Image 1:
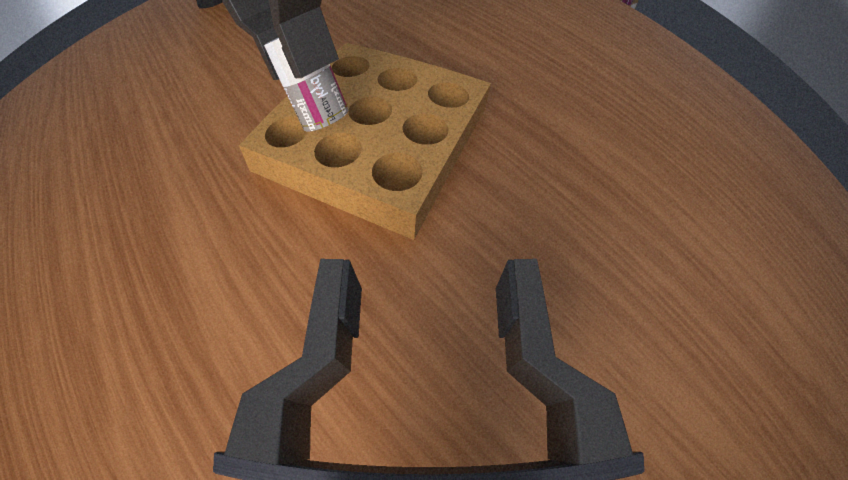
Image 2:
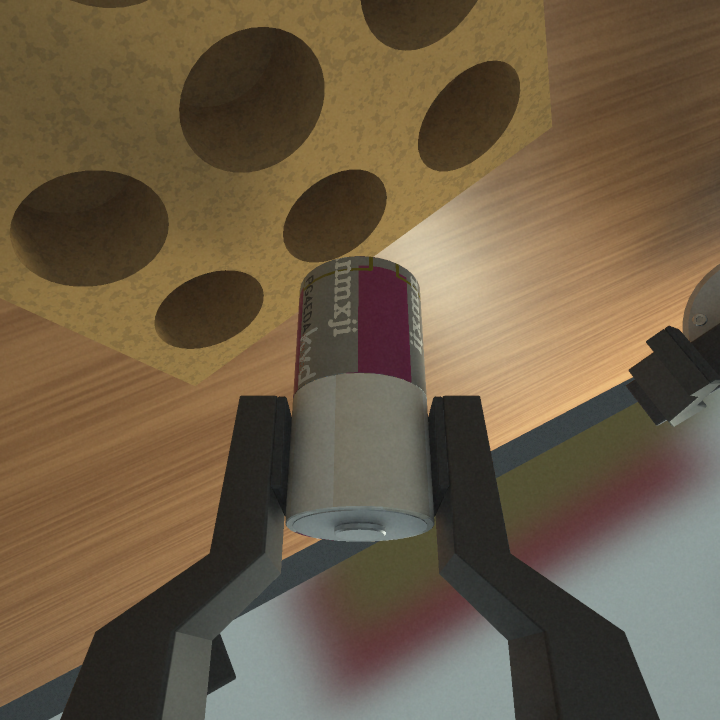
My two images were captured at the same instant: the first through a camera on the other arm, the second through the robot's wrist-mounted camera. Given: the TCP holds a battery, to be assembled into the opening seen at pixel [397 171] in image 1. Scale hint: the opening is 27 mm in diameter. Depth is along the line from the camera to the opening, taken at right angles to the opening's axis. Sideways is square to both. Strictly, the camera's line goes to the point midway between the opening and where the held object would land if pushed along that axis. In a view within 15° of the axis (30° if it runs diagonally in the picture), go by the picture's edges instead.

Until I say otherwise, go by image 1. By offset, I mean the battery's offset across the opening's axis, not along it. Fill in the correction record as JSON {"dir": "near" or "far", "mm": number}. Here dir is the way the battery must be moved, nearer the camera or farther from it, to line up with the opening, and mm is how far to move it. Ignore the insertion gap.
{"dir": "near", "mm": 24}
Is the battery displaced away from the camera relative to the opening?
Yes
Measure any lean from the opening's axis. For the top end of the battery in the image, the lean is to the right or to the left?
left
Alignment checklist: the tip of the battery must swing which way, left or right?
left
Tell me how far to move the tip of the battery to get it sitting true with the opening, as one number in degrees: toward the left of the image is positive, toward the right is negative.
16°
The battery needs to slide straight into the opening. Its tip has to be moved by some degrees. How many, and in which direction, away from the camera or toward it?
23 degrees, away from the camera.
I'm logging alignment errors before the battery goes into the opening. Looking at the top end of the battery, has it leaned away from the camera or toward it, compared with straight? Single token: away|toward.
away
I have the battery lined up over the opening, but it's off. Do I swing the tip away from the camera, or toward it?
Away from the camera.
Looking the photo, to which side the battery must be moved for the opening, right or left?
Right
